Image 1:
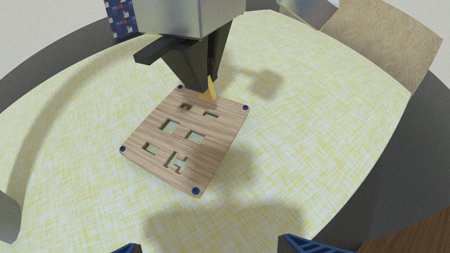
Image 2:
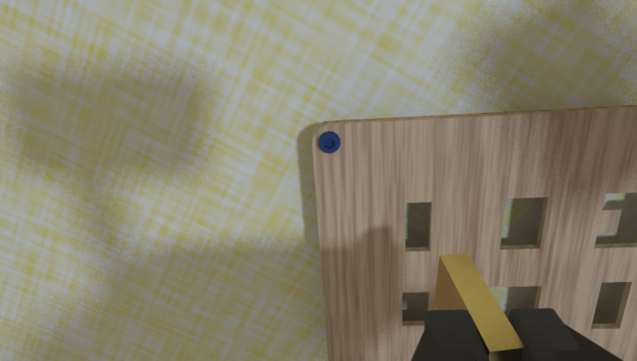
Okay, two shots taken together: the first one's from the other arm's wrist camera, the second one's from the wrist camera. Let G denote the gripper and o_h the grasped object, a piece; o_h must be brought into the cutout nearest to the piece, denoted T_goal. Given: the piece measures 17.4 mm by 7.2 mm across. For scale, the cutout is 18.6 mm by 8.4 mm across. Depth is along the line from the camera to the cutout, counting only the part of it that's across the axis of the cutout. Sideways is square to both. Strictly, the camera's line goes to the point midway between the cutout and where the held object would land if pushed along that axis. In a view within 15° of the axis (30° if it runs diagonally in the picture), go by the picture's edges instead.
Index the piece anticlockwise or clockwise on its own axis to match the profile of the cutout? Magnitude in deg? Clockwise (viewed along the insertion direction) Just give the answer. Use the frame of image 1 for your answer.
0°
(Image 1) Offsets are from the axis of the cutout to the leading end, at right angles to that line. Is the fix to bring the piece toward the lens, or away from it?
Away from the lens, 3.2 mm.
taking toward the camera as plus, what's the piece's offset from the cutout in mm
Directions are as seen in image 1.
+3.2 mm
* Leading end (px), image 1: (207, 97)
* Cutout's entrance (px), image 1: (210, 115)
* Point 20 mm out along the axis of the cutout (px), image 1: (209, 102)
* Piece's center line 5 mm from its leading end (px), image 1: (206, 94)
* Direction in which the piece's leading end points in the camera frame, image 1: [0.19, 0.58, 0.79]
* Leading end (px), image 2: (449, 278)
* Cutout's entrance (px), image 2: (418, 227)
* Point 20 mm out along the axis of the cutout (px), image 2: (429, 261)
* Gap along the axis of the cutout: 29.2 mm
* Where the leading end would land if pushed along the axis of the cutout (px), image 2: (428, 225)
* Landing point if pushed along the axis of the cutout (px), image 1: (209, 117)
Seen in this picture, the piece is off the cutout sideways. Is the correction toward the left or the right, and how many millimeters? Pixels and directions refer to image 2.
Toward the left, 3.4 mm
